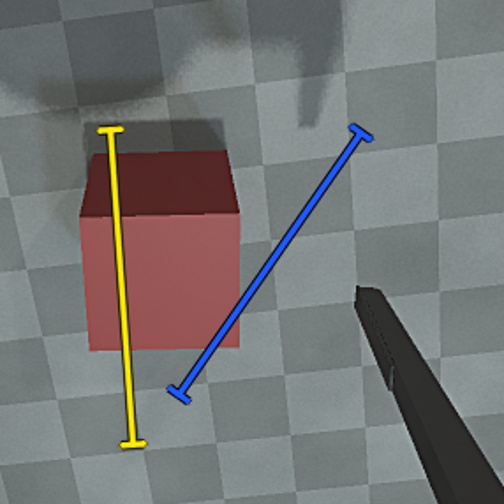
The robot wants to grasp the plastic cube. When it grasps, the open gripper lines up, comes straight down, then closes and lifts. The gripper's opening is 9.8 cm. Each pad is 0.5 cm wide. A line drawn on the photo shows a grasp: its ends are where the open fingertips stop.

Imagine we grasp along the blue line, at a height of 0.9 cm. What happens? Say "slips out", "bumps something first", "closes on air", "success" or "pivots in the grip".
closes on air
